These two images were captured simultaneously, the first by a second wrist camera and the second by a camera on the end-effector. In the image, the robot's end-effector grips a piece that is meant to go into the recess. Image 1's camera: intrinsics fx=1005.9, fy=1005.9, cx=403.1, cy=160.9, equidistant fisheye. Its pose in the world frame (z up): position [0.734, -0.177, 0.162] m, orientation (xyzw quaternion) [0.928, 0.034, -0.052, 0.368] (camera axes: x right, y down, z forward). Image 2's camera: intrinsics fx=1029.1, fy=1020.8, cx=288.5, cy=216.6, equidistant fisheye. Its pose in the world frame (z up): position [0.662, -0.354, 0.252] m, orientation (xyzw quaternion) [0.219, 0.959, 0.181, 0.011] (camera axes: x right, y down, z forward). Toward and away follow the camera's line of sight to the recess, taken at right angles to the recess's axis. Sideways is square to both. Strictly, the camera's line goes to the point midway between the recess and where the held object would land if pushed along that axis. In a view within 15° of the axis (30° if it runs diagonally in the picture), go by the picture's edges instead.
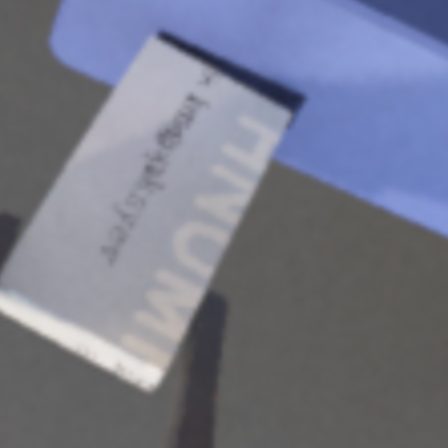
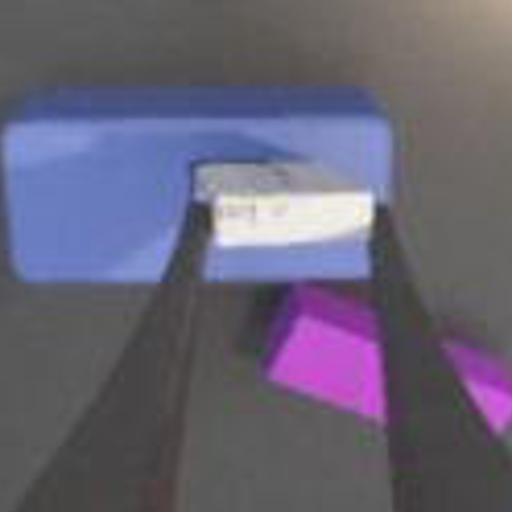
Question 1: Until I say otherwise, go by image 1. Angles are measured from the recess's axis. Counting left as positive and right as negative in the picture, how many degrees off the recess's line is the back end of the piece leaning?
6°

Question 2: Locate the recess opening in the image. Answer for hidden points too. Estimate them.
(225, 80)

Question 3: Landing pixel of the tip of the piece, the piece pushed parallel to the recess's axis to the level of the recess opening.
(219, 78)

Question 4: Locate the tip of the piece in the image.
(215, 86)

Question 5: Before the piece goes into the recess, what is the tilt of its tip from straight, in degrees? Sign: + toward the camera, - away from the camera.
+11°

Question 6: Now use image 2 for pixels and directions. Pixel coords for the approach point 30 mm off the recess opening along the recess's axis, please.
(255, 226)

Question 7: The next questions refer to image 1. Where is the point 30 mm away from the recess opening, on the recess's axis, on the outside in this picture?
(177, 202)

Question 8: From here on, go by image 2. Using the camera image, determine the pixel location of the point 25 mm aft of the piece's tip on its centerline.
(272, 197)

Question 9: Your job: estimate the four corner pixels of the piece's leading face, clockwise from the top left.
(197, 167), (314, 163), (315, 195), (198, 200)

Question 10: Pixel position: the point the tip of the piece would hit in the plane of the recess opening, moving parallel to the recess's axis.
(256, 178)

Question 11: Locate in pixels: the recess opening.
(251, 179)

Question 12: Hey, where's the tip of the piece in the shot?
(256, 181)
